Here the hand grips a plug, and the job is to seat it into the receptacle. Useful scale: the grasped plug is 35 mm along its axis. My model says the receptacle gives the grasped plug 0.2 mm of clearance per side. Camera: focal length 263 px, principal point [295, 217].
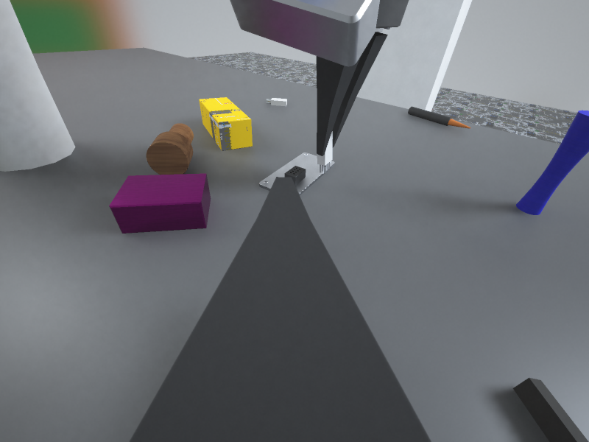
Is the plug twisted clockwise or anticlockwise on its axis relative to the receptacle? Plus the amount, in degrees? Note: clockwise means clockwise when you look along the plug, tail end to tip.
Unclear from this view: probably between 23° clockwise and 14° anticlockwise. I'd look again from closer, or from another side.

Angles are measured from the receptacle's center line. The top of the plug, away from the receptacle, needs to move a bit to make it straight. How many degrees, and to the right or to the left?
8° to the right

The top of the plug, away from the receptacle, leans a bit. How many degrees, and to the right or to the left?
8° to the left
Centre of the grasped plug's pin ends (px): [324, 170]
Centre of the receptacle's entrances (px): [295, 170]
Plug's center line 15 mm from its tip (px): [324, 155]
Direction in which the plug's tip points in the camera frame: [0.07, 0.83, 0.56]
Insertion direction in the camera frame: [-0.06, 0.78, 0.62]
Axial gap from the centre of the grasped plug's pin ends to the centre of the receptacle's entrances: 2.0 mm
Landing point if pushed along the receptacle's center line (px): [324, 172]
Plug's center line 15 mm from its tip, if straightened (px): [327, 155]
